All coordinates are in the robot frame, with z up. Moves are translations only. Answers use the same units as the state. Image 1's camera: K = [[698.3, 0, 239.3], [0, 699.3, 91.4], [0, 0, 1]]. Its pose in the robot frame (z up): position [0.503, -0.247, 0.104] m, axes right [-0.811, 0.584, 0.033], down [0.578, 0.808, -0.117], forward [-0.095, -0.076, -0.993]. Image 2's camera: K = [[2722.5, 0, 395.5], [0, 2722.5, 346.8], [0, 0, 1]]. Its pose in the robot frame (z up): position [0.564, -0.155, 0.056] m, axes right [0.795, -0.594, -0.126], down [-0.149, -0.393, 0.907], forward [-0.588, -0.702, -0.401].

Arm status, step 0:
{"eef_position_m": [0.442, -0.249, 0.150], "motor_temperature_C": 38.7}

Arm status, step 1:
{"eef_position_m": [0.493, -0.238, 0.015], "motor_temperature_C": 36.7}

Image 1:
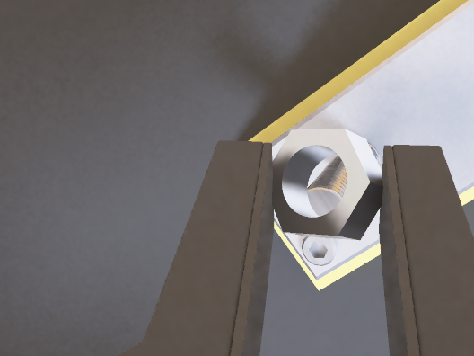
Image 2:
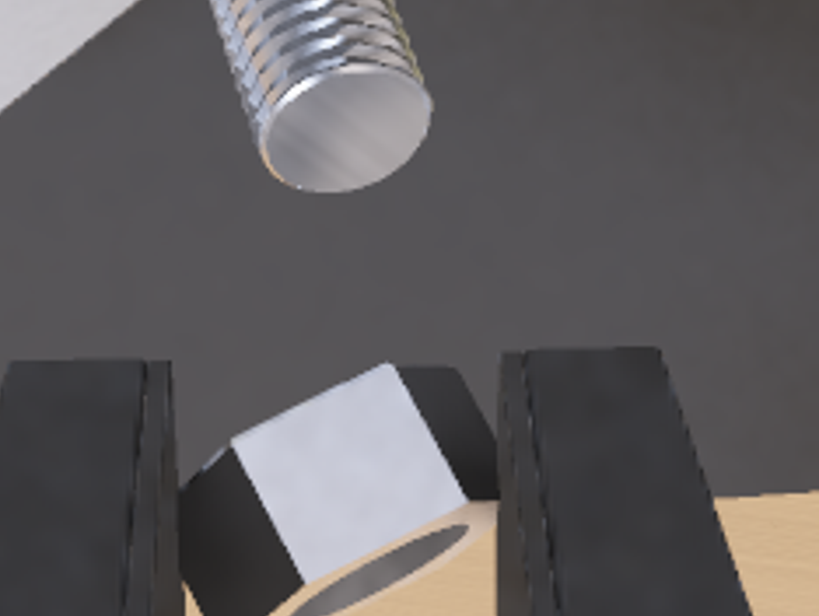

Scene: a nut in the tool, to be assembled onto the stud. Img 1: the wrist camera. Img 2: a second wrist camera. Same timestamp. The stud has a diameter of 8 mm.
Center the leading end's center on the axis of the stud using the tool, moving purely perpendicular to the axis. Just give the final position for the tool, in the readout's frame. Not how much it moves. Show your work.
Now at [0.493, -0.238, 0.015]
Move by [0.007, 0.003, -0.004]
x: 0.493 + 0.007 = 0.500
y: -0.238 + 0.003 = -0.235
z: 0.015 - 0.004 = 0.011
Final answer: [0.500, -0.235, 0.011]
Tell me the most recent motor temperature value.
36.7 C
